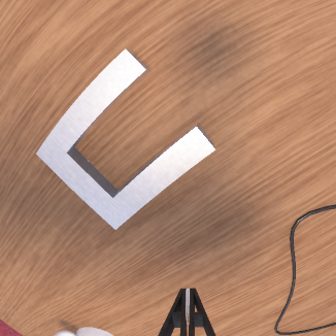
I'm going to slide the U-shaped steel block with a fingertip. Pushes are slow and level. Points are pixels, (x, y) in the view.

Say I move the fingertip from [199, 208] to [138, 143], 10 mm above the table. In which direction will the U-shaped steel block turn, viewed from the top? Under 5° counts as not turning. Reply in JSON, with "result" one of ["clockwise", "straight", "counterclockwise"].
{"result": "counterclockwise"}
